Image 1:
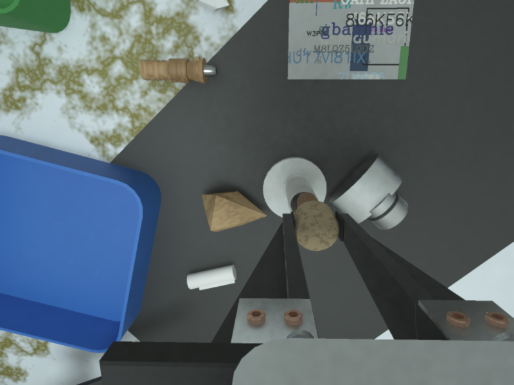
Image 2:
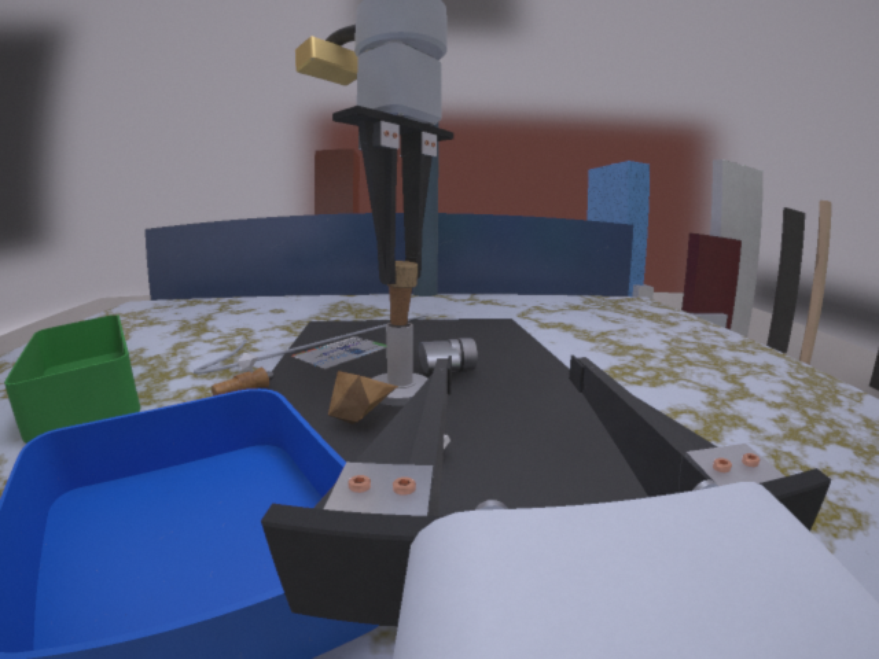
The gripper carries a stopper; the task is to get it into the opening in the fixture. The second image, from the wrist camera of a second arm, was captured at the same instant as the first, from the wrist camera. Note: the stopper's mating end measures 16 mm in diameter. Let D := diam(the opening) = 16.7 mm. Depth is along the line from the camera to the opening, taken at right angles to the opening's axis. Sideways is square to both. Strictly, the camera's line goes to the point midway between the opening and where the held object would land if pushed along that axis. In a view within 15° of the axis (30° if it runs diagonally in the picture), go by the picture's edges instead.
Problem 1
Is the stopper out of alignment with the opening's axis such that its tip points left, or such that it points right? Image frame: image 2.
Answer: Left

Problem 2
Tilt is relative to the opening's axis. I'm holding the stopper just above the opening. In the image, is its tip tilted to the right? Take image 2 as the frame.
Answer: No

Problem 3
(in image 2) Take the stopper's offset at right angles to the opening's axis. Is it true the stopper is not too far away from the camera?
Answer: No

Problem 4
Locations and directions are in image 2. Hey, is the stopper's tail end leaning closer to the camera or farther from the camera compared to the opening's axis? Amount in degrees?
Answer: 2.2° closer

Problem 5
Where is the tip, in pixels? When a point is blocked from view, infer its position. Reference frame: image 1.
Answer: [306, 201]

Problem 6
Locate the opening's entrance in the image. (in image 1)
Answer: [303, 204]

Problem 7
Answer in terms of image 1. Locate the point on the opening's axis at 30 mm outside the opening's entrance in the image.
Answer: [308, 219]

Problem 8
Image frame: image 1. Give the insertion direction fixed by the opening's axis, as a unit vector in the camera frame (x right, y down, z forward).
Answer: [0.03, -0.24, 0.97]

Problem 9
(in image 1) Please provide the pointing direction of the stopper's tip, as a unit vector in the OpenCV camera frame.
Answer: [0.02, -0.31, 0.95]

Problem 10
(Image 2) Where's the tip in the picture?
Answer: [398, 323]

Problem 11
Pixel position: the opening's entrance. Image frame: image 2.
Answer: [399, 324]

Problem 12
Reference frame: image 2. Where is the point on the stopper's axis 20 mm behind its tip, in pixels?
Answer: [400, 296]

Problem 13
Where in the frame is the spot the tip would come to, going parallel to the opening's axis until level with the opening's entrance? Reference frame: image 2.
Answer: [398, 323]

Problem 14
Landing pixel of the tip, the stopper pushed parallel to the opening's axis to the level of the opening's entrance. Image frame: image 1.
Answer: [306, 201]
